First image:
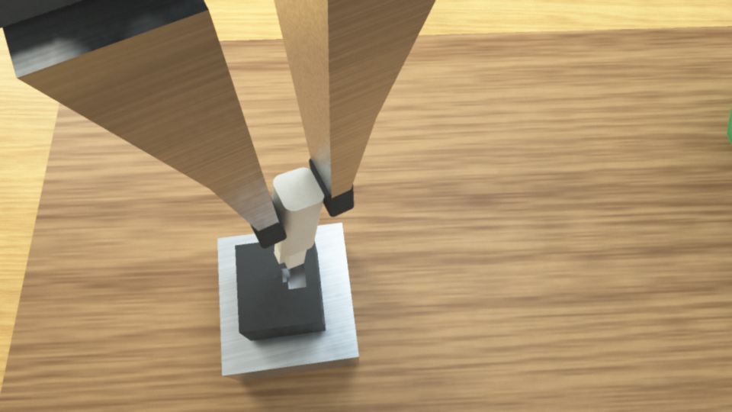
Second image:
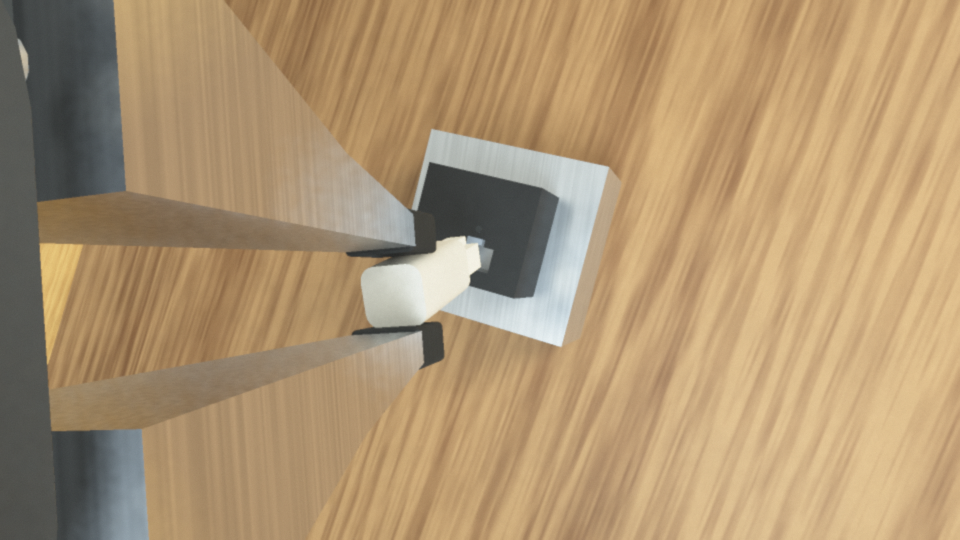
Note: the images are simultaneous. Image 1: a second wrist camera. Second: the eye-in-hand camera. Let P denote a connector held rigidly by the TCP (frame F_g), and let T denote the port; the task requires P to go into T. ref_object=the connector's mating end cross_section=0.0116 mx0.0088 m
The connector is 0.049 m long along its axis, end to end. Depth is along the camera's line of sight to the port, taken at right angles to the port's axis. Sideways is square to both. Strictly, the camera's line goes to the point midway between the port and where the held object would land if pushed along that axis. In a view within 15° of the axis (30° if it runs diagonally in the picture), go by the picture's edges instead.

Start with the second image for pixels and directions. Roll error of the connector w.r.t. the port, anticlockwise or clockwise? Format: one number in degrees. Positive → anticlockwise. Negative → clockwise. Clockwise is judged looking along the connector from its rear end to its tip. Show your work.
Across its tip, its midline runs from (457, 240) to (461, 272)
Matched to the port, that would run from (462, 241) to (456, 271)
So it's rolled about 19° anticlockwise
So: 19

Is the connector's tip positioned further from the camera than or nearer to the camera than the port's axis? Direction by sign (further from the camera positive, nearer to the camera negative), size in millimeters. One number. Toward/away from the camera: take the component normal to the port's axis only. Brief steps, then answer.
The second image: tip at (459, 256), port at (471, 256)
The first image: tip at (289, 253), port at (296, 273)
Let g be the gap along the axis, d the offset away from the second image's camera, and s the offset downward in the second image
s ≈ 0.4 mm
In the second image it looks 3.4 mm out along the axis: 0.32 g + 0.95 d = 3.4
In the first image it looks 8.1 mm out along the axis: 0.28 g - 0.95 d - 0.16 s = 8.1
Solving: g = 19.3 mm, d = -2.9 mm
So: -2.9

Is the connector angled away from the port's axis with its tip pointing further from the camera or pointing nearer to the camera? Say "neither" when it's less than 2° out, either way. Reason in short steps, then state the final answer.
Tip at (459, 256)
30 mm back along its center line: (423, 278)
If it were straight, that would be at (416, 251)
The difference has a component of 9.2 px nearer to the camera
At about 3.93 px/mm, that's 9.2 / 3.93 = 2.3 mm
Its rear end leans asin(2.3 / 30) = 4° that way, so its tip points further from the camera
So: further

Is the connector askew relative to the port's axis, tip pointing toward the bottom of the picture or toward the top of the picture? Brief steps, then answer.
Tip at (459, 256)
30 mm back along its center line: (423, 278)
If it were straight, that would be at (416, 251)
The difference has a component of 25.5 px toward the bottom of the picture
At about 4.25 px/mm, that's 25.5 / 4.25 = 6.0 mm
Its rear end leans asin(6.0 / 30) = 12° that way, so its tip points toward the top of the picture
So: up
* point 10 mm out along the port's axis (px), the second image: (460, 255)
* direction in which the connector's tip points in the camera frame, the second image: [0.25, -0.19, 0.95]
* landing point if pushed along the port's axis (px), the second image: (480, 258)
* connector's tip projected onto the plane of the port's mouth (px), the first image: (295, 266)

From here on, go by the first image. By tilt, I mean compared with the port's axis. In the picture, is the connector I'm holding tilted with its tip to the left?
Yes
